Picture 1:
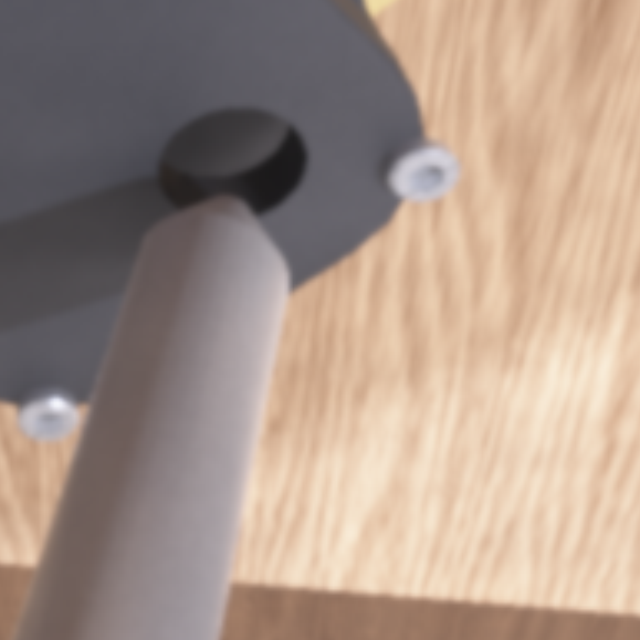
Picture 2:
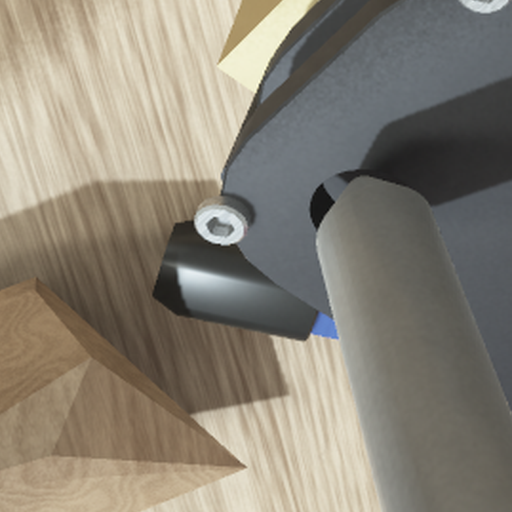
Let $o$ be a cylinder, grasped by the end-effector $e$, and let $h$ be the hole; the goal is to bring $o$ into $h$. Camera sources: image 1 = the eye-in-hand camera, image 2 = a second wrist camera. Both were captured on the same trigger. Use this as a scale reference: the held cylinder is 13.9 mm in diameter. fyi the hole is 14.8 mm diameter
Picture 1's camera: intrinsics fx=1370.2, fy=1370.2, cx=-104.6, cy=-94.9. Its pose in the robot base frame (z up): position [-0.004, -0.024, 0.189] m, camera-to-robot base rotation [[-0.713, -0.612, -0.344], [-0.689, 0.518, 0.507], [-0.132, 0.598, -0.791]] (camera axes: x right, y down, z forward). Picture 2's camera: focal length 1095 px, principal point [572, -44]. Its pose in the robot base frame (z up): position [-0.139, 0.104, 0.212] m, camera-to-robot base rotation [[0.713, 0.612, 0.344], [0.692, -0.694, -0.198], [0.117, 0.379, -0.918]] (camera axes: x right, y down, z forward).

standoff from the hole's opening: 0.9 mm
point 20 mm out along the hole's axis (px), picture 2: [337, 339]
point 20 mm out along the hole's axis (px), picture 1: [280, 321]
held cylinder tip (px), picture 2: [362, 188]
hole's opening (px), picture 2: [367, 214]
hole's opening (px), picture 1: [232, 166]
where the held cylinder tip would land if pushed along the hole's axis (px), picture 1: [227, 205]
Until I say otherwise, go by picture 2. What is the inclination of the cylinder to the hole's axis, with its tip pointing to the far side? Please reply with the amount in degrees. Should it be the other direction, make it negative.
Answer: 8
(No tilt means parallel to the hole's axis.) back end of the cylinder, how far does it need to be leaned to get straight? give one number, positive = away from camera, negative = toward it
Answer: +8°
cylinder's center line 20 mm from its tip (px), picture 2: [397, 301]
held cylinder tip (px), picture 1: [228, 211]
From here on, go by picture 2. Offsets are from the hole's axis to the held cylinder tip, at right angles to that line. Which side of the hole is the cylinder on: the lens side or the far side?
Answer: the lens side
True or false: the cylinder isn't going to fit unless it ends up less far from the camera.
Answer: False
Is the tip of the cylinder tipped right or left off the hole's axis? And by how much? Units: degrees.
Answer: left, 20°
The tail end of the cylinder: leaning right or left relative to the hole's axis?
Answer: right
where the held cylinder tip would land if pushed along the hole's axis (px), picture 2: [363, 184]
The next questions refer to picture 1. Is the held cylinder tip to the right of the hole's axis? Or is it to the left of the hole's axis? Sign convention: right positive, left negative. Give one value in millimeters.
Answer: -1.6
